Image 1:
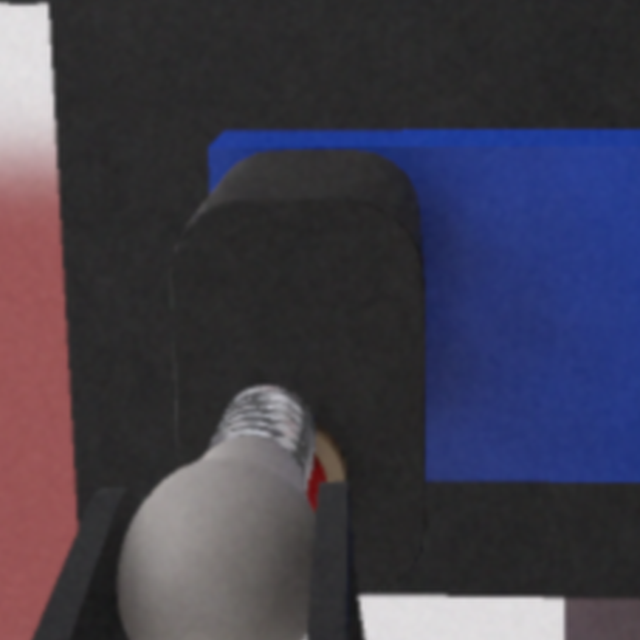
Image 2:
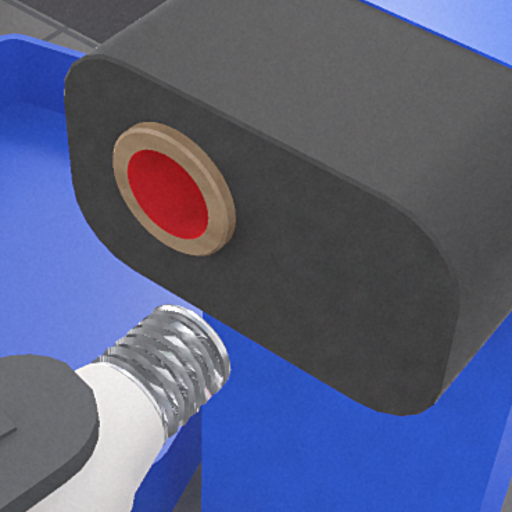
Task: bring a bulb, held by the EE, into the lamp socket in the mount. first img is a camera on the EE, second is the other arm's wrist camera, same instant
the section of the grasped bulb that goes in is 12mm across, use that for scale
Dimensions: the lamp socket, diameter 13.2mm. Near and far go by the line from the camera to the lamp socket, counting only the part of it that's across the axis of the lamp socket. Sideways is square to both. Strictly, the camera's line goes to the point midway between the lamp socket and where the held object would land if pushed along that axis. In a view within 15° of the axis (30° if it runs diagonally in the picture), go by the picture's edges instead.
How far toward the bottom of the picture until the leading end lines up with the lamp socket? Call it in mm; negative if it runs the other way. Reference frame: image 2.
-15.3
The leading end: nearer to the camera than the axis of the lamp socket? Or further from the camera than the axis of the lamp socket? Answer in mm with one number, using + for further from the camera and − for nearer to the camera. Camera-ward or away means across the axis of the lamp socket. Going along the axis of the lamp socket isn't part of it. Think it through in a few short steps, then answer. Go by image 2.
Image 2: leading end at [192, 344], lamp socket at [167, 195]
Image 1: leading end at [270, 429], lamp socket at [280, 482]
Let g be the gap along the axis, d the offset away from image 2's camera, and s the offset downward in image 2
s ≈ 15.3 mm
In image 2 it looks 8.5 mm out along the axis: 0.83 g + 0.56 d - 0.03 s = 8.5
In image 1 it looks -2.7 mm across the axis (right is positive): 0.95 d + 0.33 s = -2.7
Solving: g = 16.3 mm, d = -8.2 mm
Answer: -8.2
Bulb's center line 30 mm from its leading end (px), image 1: [209, 610]
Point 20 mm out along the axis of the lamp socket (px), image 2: [55, 285]
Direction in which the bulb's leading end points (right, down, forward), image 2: [0.57, -0.54, 0.62]
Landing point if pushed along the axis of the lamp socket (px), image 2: [277, 264]
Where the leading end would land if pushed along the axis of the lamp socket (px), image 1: [287, 365]
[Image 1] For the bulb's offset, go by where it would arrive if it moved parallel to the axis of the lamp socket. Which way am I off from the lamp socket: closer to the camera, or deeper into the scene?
Closer to the camera.
